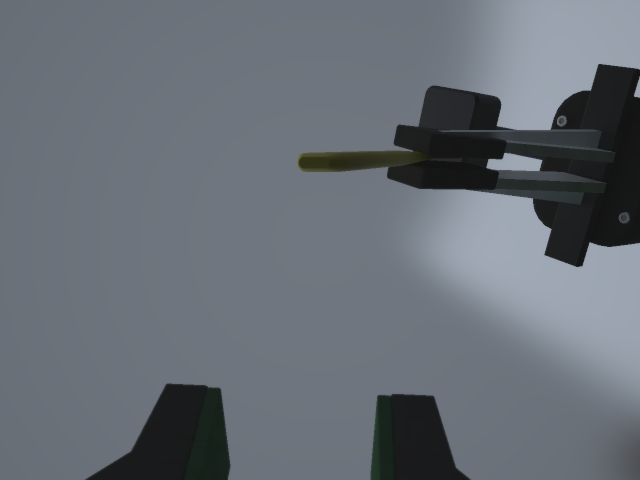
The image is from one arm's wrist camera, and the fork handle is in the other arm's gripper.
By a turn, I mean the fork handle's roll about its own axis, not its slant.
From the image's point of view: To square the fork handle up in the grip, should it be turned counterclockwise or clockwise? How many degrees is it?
clockwise, 13°
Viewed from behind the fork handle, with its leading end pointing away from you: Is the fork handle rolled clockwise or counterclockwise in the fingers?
clockwise
